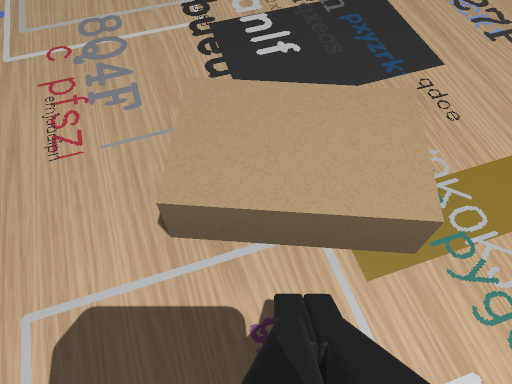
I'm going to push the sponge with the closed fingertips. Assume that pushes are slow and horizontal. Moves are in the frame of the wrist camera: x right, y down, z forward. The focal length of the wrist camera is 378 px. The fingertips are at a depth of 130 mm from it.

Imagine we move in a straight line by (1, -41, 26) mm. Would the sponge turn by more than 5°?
No
